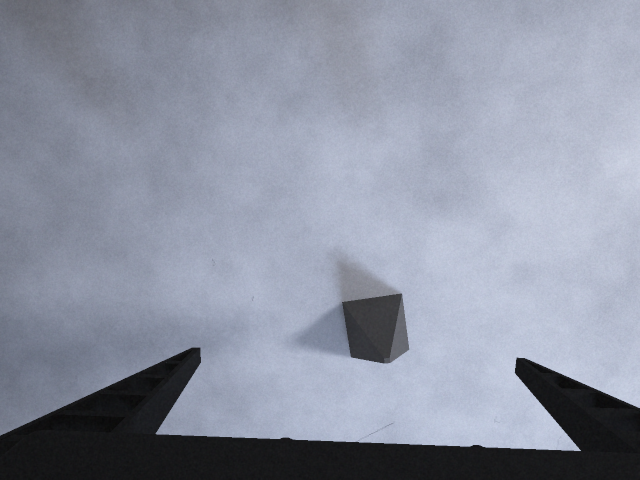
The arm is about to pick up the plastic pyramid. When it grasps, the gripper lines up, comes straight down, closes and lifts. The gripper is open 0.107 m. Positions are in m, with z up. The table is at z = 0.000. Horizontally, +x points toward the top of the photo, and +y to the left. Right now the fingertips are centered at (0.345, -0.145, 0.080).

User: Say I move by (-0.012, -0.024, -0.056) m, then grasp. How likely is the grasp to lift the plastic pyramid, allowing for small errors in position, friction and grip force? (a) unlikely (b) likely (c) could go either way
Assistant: c

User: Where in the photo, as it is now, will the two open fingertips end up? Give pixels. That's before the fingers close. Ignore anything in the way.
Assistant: (290, 322) and (502, 329)

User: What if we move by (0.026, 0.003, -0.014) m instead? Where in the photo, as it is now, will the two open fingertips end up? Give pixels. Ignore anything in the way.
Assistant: (203, 270) and (493, 277)

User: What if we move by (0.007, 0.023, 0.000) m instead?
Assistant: (132, 334) and (447, 344)

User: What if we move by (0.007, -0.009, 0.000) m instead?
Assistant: (226, 336) and (545, 346)

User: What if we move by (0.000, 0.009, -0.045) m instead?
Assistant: (217, 308) and (445, 315)

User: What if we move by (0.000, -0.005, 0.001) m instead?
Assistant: (214, 358) and (533, 369)

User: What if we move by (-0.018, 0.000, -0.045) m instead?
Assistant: (238, 342) and (461, 350)
